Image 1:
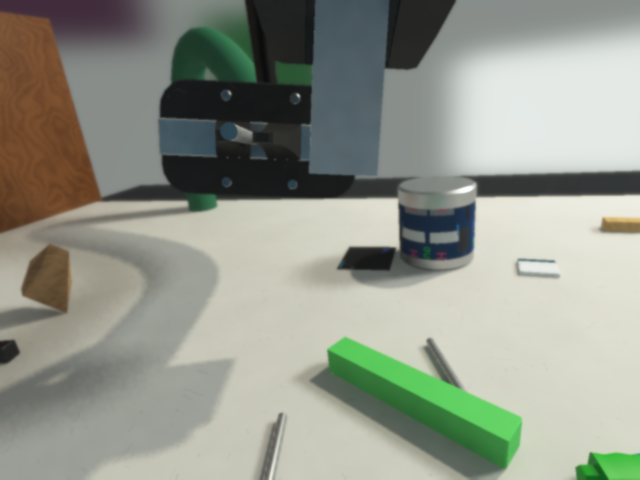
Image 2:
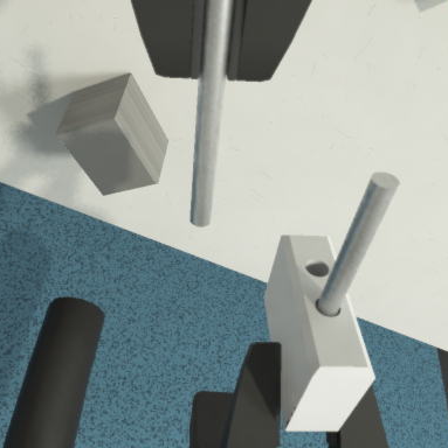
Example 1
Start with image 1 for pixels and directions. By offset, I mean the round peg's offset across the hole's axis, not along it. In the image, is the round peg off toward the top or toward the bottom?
Bottom
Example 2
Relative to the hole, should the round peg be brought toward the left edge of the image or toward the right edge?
It should be brought toward the right edge.
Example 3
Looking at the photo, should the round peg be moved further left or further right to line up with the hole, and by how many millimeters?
Further right, 30.9 mm
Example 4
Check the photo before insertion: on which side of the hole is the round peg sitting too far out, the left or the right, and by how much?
The left, 30.9 mm
